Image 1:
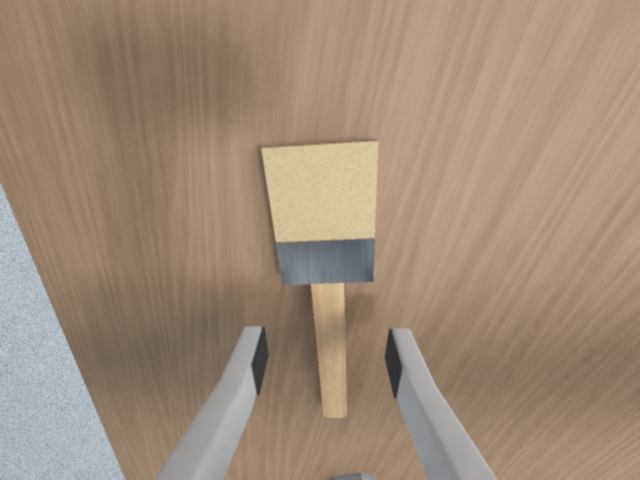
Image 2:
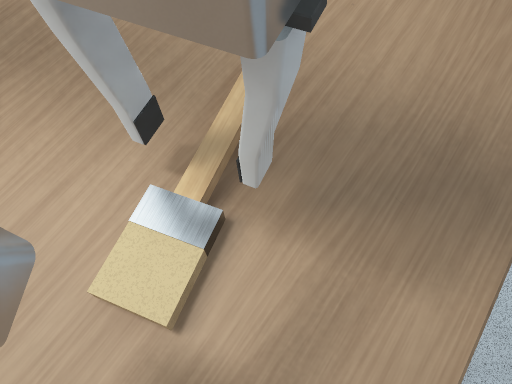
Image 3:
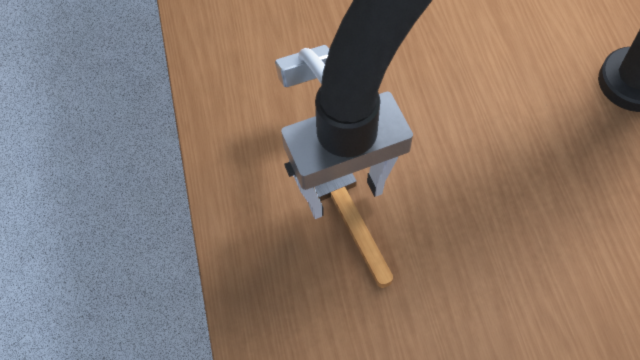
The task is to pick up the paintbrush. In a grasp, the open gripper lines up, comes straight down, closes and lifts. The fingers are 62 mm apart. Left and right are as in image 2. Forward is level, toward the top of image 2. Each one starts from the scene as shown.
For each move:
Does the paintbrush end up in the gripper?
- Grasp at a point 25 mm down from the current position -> Yes
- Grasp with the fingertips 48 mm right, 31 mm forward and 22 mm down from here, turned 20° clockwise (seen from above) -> No
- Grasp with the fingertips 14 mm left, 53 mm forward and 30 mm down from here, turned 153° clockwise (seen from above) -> No
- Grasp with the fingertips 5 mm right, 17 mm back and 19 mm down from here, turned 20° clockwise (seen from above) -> No
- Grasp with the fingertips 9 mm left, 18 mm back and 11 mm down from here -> No
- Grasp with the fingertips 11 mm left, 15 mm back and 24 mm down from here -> Yes
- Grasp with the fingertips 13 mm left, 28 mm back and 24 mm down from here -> Yes
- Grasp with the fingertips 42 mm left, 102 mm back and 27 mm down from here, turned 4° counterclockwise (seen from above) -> No
